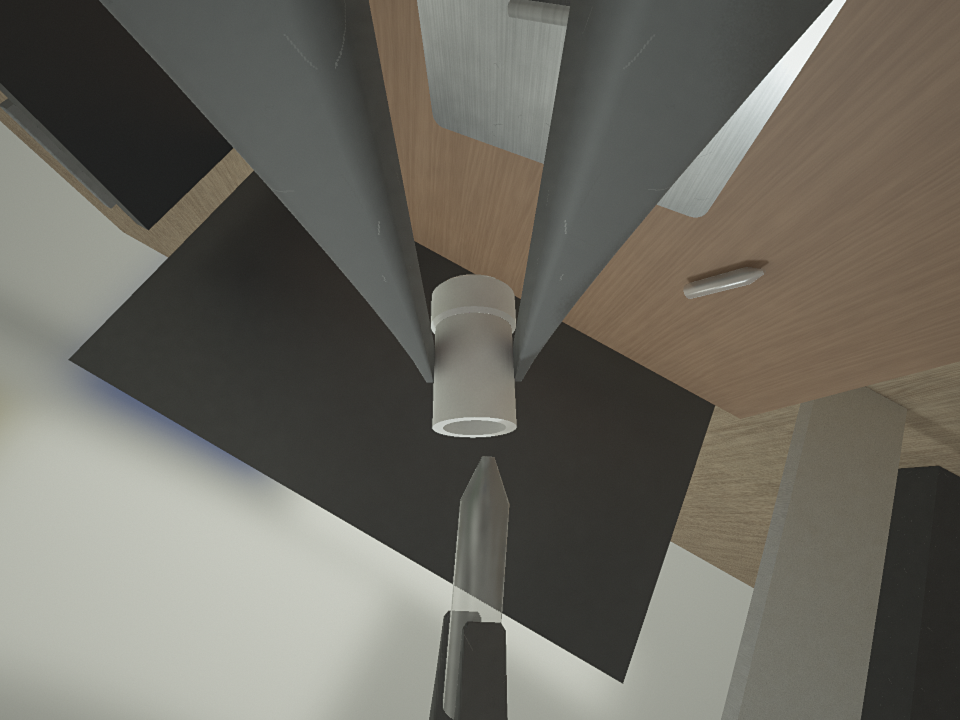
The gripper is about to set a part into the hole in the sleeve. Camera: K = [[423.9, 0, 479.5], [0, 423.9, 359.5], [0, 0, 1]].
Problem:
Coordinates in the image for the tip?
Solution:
x=488, y=456

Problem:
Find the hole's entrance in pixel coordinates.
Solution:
x=474, y=428

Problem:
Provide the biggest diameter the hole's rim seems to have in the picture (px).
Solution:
63 px

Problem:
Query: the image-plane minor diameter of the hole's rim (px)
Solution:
15 px

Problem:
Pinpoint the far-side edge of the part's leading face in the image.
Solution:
x=488, y=456

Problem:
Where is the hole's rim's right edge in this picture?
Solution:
x=506, y=427

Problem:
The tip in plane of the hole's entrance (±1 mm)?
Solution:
no

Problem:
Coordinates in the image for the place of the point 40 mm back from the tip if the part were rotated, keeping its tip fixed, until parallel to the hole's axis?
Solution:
x=491, y=595

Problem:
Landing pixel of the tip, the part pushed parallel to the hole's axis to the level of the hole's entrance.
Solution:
x=487, y=434

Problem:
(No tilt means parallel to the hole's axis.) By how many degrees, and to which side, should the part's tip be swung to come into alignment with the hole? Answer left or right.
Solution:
5.6 degrees, left

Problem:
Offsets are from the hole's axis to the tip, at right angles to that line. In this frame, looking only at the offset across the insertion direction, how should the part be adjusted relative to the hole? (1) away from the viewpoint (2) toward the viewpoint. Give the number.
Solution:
2

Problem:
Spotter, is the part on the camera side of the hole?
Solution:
No

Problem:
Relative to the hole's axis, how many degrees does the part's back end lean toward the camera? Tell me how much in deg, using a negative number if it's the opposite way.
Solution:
-12.9

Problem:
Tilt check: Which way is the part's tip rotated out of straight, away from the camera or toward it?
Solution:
The tip is rotated 12.9° toward the camera.
